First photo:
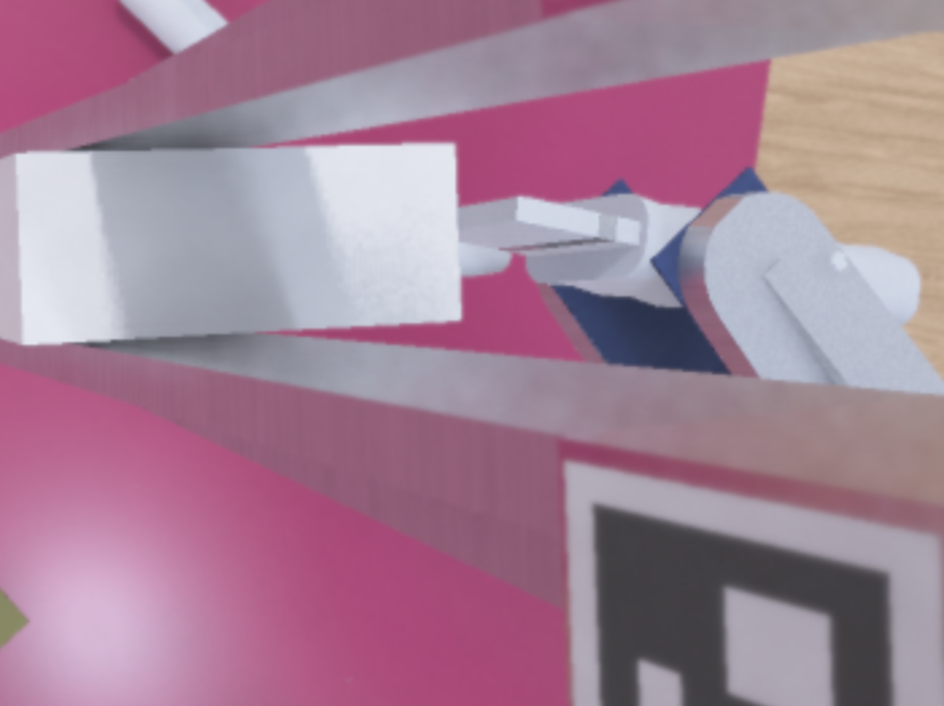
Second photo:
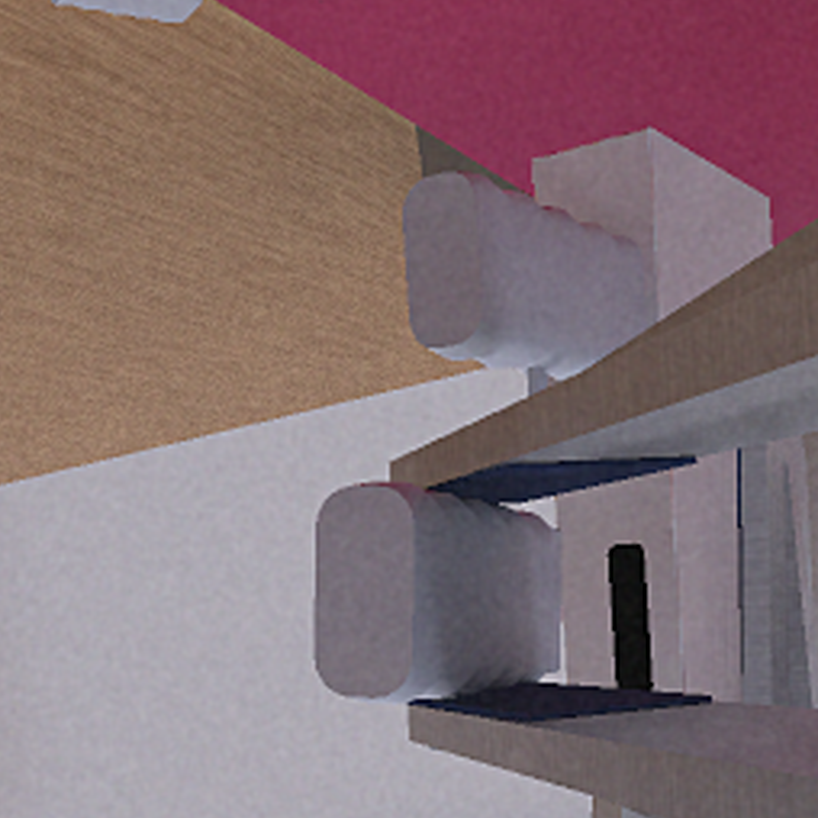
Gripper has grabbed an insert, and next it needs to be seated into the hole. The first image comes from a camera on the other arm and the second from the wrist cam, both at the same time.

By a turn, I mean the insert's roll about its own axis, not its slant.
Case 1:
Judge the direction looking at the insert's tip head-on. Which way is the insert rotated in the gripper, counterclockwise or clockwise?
Counterclockwise
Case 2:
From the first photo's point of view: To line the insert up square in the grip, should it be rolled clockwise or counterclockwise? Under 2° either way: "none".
Clockwise
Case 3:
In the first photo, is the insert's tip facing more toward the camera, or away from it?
Toward
